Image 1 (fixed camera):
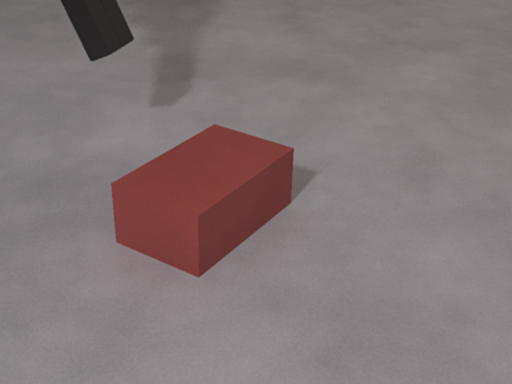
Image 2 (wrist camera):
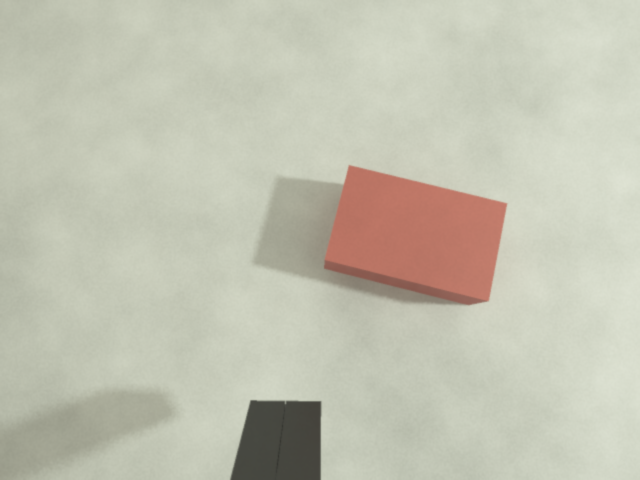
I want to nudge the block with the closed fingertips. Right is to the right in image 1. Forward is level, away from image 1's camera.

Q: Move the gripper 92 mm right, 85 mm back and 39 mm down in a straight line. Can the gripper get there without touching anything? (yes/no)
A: no
